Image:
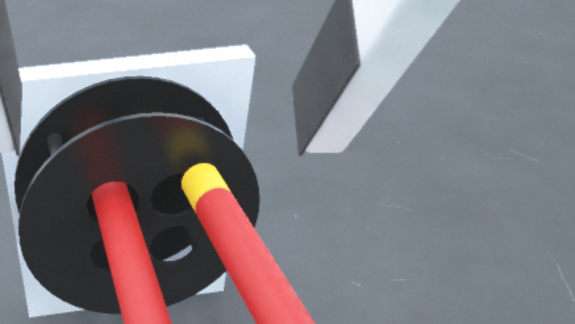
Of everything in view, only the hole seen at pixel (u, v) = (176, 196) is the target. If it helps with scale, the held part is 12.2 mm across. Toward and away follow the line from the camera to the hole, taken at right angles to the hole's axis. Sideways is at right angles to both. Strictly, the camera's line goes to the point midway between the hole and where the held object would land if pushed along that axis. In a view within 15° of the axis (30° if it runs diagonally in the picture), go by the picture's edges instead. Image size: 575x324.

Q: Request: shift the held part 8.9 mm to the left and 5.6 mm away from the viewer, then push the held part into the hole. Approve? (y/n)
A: No. Swing the held part's rear end 3 degrees to the left, pivoting on its leading end. Then make that move, and guide it straight in.
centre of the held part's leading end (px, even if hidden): (198, 178)
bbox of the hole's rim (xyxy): [150, 173, 202, 217]
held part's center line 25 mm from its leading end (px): (226, 224)
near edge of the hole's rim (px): (167, 177)
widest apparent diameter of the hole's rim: 53 px
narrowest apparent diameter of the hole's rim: 41 px
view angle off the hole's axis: 38 degrees
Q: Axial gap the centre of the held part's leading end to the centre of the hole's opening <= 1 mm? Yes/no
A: no
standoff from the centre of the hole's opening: 3.6 mm
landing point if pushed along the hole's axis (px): (195, 172)
